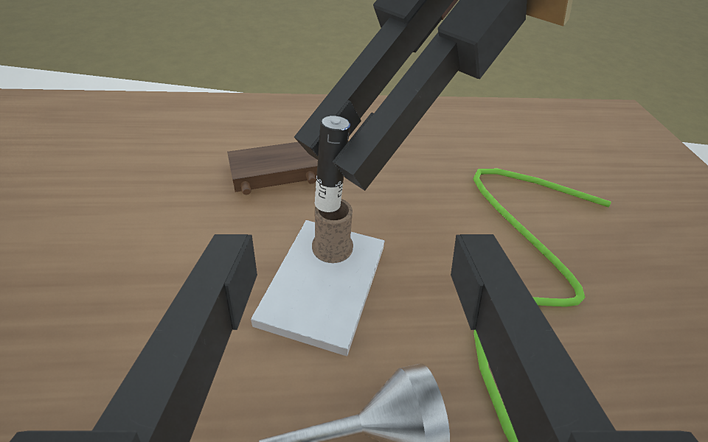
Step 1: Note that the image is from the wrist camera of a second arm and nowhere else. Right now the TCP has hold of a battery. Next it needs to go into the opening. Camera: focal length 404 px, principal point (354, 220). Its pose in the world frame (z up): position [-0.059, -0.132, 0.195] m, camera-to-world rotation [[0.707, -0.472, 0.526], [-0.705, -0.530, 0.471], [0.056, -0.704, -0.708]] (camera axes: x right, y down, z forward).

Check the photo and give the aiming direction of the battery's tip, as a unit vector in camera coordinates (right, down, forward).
[-0.12, 0.75, 0.65]

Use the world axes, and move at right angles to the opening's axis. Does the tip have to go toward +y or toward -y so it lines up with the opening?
-y

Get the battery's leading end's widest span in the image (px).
26 px

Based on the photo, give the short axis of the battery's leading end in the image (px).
16 px

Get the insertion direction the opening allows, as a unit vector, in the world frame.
[0.00, 0.00, -1.00]

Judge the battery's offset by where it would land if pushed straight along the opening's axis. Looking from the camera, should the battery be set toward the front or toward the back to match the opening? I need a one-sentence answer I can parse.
It should be set toward the front.

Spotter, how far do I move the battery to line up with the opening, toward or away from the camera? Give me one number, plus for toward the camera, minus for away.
+2 mm

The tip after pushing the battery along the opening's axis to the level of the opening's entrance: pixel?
(327, 207)

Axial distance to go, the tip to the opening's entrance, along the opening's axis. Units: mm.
2 mm

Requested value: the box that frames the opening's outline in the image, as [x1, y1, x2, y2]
[318, 199, 348, 220]

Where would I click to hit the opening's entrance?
(333, 209)

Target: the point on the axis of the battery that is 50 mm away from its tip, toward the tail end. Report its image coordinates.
(335, 122)

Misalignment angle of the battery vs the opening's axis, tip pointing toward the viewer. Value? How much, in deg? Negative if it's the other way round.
+4

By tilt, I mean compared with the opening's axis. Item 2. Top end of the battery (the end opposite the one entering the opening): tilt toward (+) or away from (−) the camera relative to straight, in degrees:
-4°

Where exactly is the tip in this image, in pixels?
(327, 204)
